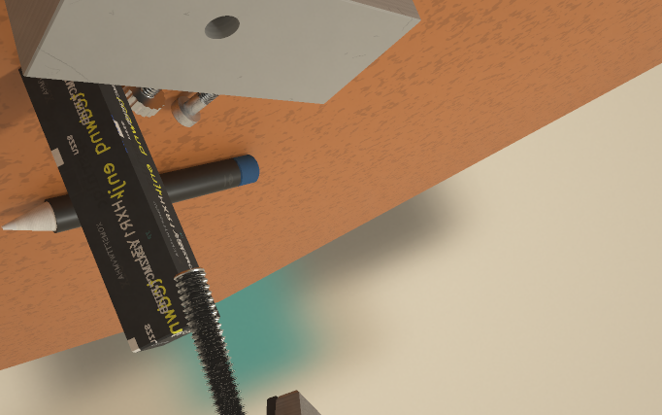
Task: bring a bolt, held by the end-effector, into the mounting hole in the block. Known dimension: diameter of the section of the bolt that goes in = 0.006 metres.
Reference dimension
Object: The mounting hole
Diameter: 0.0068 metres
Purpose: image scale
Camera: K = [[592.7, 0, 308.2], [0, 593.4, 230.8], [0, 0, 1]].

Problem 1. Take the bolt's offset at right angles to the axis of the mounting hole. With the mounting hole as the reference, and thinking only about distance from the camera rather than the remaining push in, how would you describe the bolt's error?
Further from the camera than the target
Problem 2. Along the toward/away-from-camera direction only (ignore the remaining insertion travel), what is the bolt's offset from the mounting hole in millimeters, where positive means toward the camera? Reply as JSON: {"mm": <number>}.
{"mm": -10.0}
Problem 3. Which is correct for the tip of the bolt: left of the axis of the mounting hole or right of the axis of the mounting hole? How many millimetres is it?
Left, 19.8 mm
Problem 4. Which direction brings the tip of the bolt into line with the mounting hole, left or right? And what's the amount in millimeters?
Right, 19.8 mm
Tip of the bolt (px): [189, 272]
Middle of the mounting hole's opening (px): [222, 27]
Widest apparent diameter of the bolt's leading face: 32 px
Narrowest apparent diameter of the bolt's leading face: 7 px
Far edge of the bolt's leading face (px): [191, 275]
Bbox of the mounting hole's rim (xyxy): [204, 15, 239, 39]
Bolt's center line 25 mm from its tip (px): [228, 406]
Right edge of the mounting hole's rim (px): [239, 22]
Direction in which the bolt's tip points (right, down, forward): [-0.33, -0.92, 0.23]
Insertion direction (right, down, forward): [-0.33, -0.92, 0.23]
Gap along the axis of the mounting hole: 40.8 mm
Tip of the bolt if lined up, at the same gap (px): [291, 225]
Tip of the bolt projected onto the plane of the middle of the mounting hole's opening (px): [132, 83]
